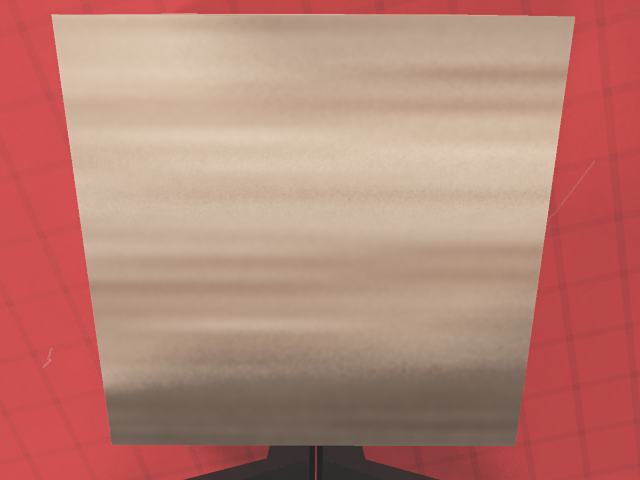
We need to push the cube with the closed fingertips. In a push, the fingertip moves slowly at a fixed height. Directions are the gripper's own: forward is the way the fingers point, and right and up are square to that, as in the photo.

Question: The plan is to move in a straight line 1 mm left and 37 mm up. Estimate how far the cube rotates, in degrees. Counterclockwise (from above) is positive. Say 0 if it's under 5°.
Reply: 0
